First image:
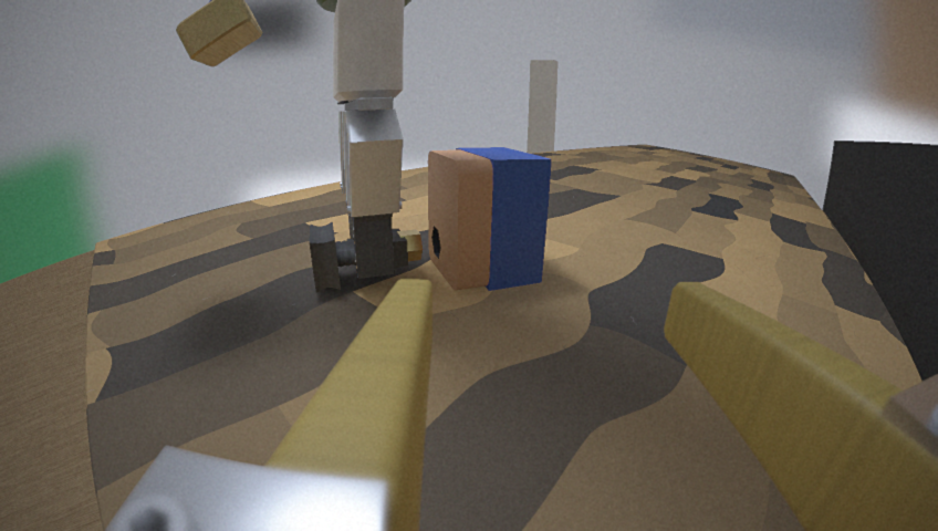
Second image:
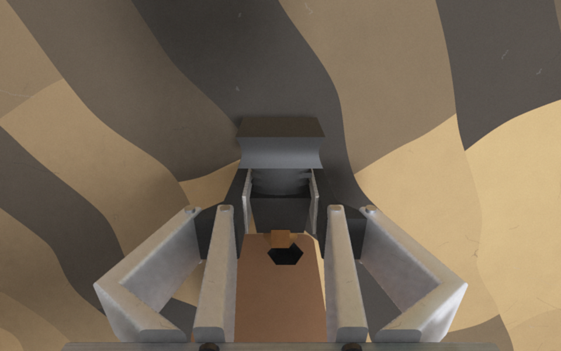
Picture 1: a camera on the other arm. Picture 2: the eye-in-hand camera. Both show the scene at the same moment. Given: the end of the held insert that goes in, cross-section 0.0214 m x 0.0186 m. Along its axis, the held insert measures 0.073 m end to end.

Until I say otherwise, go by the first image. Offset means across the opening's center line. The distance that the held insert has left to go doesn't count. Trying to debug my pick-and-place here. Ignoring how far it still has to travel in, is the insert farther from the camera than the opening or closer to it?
Closer
